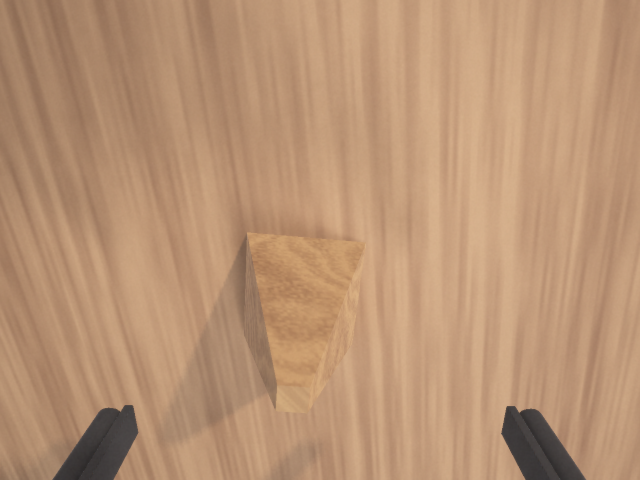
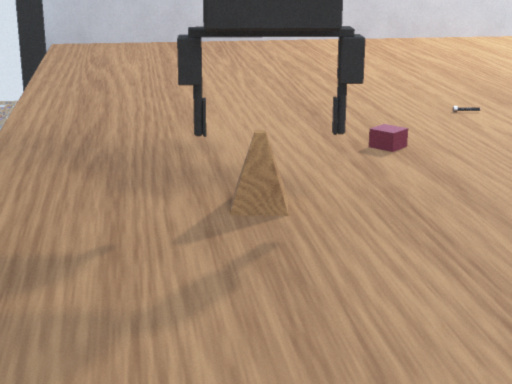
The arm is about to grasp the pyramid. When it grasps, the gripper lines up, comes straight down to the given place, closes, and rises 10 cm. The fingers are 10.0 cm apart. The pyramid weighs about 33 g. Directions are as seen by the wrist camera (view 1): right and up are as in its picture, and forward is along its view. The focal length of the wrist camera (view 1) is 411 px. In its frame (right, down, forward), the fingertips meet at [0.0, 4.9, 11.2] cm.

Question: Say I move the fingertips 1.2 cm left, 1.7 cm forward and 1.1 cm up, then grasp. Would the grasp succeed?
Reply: Yes.

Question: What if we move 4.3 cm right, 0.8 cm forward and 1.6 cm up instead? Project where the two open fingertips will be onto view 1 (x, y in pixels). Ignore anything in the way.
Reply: [294, 352] and [637, 353]

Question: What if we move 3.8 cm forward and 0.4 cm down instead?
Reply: [182, 383] and [457, 384]

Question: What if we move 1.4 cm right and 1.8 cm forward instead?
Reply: [207, 393] and [522, 394]

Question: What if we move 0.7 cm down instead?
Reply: [136, 445] and [503, 445]
